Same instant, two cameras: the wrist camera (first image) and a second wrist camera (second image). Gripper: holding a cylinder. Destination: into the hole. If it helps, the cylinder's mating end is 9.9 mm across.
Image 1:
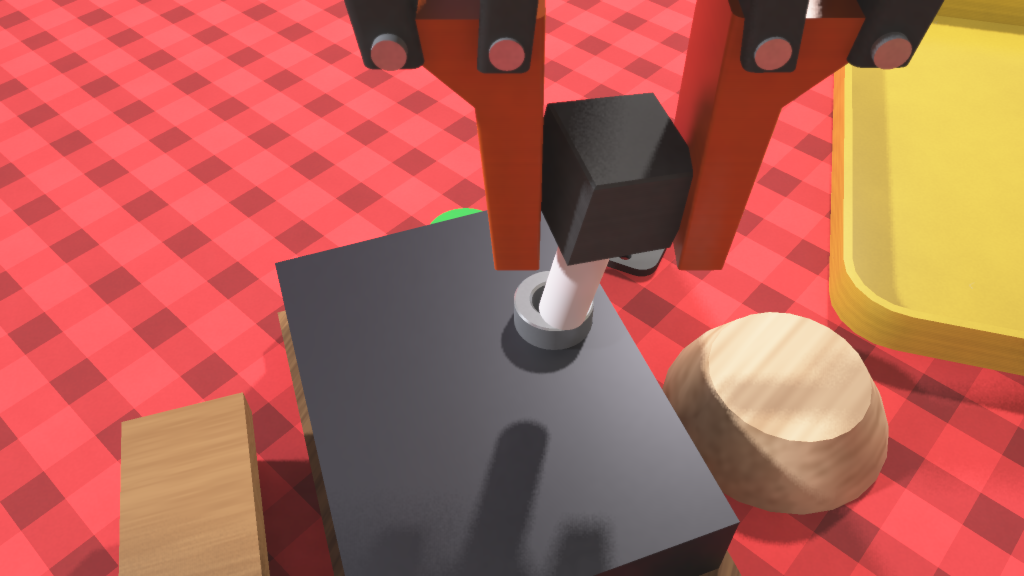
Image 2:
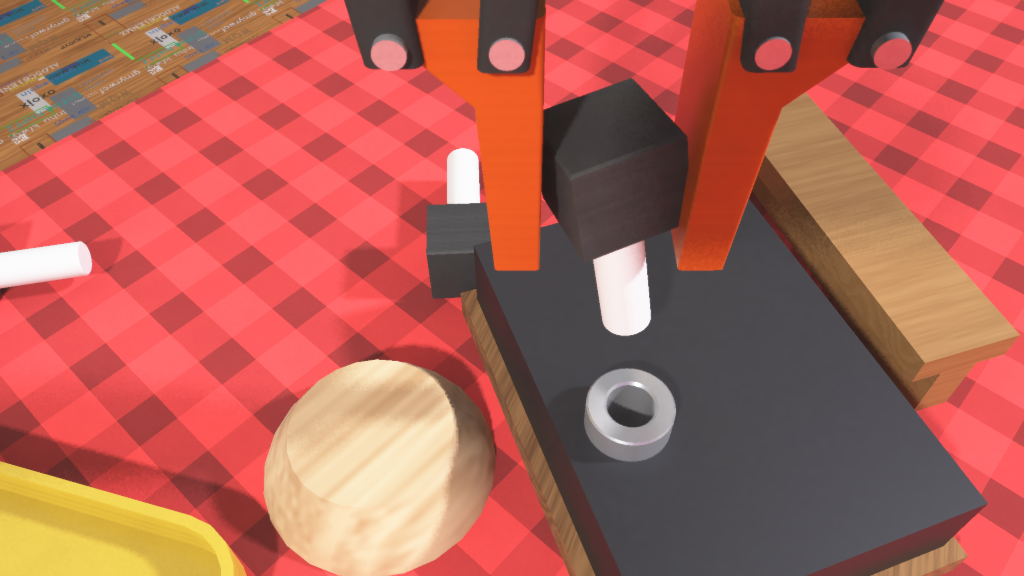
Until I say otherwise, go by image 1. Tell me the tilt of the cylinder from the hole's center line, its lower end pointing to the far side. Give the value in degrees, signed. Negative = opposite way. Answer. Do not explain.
4
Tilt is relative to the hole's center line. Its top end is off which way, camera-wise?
Toward the camera.
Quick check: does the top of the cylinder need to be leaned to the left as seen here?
Yes.
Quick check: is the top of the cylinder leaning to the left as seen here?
No.
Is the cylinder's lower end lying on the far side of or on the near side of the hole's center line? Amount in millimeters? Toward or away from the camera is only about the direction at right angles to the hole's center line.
13.4 mm to the near side
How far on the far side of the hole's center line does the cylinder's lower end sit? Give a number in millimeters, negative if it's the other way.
-13.4
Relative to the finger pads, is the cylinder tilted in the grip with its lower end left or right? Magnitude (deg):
10° left
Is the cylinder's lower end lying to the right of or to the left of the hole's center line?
right
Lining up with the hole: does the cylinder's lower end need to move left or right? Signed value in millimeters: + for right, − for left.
-1.9
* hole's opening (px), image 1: (553, 298)
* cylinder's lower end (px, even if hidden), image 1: (562, 311)
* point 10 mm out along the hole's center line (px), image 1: (555, 268)
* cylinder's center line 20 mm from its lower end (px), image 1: (584, 249)
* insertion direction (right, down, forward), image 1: [0.01, 0.67, 0.74]
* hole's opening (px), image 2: (631, 404)
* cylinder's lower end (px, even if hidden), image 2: (626, 318)
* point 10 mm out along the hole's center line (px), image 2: (636, 377)
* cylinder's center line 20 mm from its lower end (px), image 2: (618, 248)
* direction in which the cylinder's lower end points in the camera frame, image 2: [0.18, 0.68, 0.71]
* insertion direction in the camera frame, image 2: [0.01, 0.64, 0.77]
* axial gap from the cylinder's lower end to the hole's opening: 11.4 mm
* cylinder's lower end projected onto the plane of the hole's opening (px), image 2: (621, 350)
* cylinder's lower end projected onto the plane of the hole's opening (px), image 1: (560, 345)
